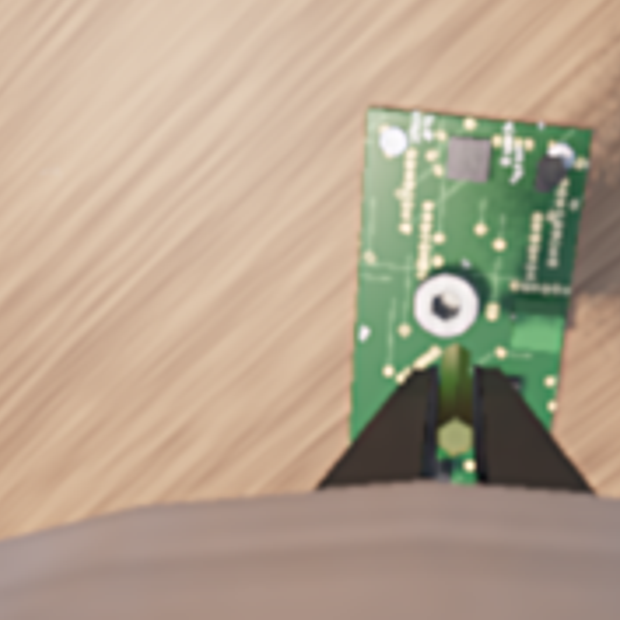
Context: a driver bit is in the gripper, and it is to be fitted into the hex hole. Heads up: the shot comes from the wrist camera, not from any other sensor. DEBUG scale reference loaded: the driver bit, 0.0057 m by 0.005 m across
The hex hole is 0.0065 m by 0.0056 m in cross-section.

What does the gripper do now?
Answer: Tilt the driver bit's tail end 4° further from the camera, pivoting on its leading end. Turn it 5° clockwise, as seen from its tail end. Move the driver bit 3 mm to the left and 3 mm nearer to the camera. Then slide it straight in.

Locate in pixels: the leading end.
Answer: [456, 358]

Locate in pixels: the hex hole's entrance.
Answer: [445, 306]

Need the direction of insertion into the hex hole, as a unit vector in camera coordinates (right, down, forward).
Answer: [0.04, -0.36, 0.93]

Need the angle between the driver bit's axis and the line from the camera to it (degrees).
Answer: 18°

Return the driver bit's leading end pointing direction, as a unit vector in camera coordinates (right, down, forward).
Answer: [0.00, -0.29, 0.96]

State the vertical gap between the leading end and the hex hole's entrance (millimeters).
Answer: 18 mm

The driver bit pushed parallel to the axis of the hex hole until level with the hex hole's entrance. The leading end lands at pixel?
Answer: [461, 321]

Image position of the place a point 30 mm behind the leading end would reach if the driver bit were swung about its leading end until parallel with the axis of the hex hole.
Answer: [447, 435]
